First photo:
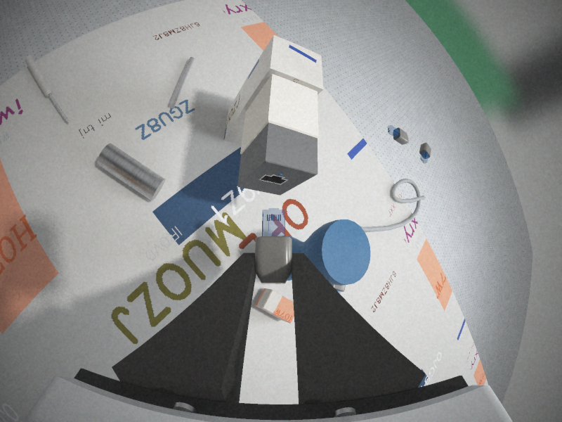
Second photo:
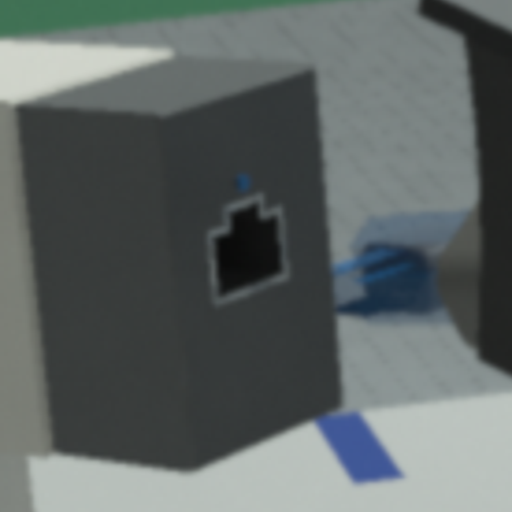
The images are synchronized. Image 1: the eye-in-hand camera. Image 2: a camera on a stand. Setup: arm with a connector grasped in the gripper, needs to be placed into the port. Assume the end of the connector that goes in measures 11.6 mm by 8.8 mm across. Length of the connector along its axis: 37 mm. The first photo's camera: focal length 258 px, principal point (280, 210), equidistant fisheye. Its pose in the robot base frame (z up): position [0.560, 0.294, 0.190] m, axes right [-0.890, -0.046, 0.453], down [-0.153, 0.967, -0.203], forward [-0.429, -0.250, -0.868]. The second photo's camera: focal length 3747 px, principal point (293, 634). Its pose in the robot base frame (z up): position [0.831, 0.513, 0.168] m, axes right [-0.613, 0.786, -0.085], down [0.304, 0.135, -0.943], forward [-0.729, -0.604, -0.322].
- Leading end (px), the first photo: (273, 211)
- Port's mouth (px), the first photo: (273, 179)
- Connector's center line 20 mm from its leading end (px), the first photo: (273, 248)
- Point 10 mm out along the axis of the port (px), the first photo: (272, 197)
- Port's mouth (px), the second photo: (248, 255)
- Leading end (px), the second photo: (377, 269)
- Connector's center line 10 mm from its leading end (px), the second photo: (448, 267)
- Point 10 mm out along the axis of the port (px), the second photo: (316, 262)
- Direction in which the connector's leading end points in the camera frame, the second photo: [-0.77, -0.04, 0.63]
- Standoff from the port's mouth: 17 mm
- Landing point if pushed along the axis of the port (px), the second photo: (257, 257)
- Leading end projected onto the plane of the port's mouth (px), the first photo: (275, 180)

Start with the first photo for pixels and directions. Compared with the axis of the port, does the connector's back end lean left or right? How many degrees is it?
2° right

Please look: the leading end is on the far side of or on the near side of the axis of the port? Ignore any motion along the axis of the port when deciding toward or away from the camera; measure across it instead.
Far side

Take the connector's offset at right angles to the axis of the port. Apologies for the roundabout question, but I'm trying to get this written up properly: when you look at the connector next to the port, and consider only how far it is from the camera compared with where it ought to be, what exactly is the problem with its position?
It's too far from the camera

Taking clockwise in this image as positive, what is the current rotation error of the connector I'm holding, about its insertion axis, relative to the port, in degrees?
-27°

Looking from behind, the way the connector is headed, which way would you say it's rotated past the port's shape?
Counterclockwise.

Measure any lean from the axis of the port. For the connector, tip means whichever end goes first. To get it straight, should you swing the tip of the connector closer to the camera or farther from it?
closer

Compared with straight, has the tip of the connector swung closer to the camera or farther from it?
farther
